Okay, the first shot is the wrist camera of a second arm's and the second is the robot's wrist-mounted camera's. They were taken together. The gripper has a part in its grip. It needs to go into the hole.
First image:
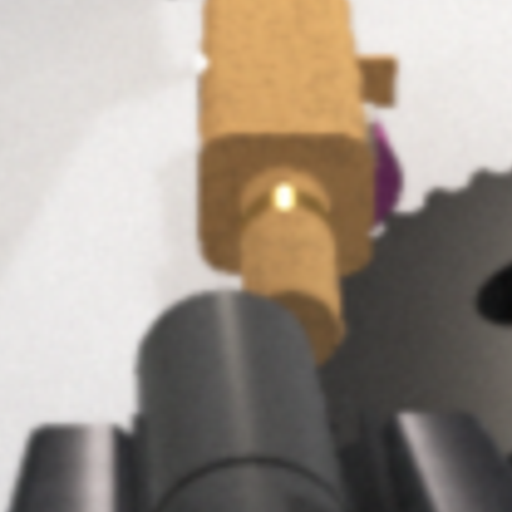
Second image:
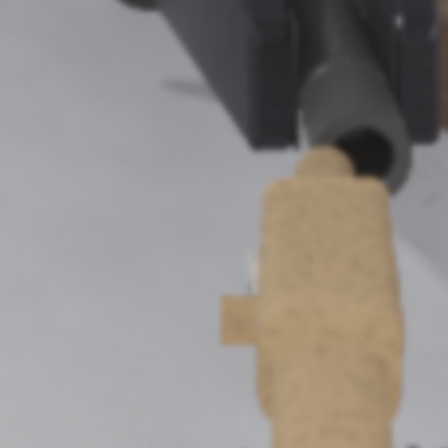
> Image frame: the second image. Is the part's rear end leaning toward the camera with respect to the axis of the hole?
Yes
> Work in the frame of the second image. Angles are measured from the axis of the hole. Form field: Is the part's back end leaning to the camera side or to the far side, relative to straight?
The back end leans 2° to the camera side.
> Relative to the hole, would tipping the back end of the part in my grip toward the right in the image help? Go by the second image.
Yes
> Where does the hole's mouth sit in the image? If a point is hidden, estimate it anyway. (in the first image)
(224, 367)
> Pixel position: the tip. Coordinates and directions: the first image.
(292, 331)
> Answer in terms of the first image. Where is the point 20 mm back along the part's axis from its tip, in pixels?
(283, 171)
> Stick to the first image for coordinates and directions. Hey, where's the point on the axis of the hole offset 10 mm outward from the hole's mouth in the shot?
(211, 280)
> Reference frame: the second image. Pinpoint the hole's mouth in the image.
(362, 160)
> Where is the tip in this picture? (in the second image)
(323, 173)
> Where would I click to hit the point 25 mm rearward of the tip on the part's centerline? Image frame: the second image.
(326, 275)
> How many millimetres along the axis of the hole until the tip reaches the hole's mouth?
4 mm
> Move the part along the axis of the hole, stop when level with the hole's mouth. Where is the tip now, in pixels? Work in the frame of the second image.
(320, 160)
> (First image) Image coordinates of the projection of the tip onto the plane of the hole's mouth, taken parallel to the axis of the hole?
(298, 364)
